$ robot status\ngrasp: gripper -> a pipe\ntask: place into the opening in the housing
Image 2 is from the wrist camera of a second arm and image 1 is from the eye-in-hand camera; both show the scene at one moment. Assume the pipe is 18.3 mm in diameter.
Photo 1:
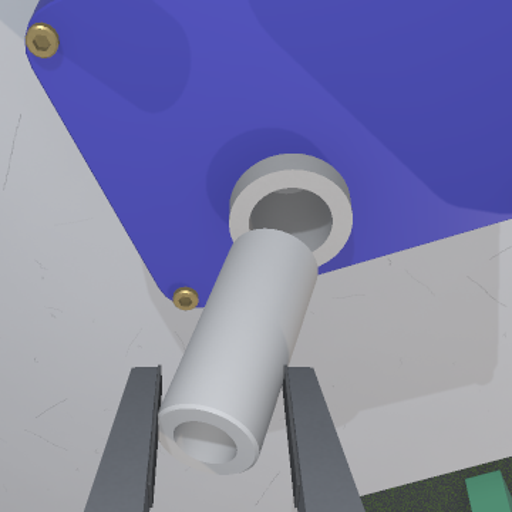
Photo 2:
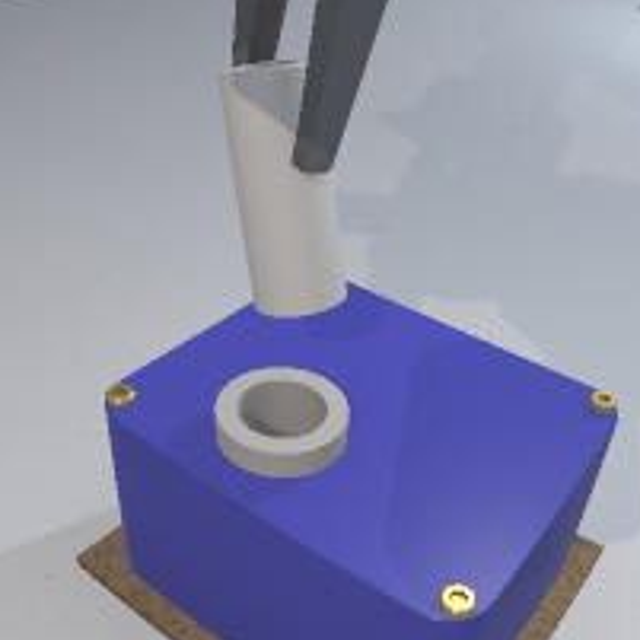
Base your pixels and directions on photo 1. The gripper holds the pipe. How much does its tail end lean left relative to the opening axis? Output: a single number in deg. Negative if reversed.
15
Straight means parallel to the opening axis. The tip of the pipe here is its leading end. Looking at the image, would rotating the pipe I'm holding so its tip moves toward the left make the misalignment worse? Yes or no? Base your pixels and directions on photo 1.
No
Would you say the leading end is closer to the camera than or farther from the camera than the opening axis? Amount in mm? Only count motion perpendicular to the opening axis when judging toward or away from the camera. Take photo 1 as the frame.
Closer, 6.0 mm
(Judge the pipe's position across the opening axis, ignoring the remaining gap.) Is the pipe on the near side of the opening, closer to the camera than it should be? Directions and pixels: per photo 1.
Yes
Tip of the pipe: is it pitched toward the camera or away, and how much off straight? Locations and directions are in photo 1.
Toward, 3°
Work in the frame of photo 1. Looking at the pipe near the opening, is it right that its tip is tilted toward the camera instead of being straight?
Yes
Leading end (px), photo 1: (273,265)
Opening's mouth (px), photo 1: (290,224)
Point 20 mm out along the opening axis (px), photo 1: (293,280)
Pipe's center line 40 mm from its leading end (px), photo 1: (215,416)
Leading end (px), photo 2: (300,298)
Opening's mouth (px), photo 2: (282,408)
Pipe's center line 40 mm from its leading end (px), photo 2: (271,95)
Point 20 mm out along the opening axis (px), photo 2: (285,328)
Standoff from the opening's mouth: 22.7 mm
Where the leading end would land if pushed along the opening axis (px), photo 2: (295,388)
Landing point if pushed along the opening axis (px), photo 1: (271,202)
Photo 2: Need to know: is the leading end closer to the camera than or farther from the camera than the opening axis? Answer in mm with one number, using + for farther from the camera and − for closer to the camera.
6.7
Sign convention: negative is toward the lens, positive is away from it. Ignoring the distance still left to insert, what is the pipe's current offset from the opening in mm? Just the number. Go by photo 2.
6.7
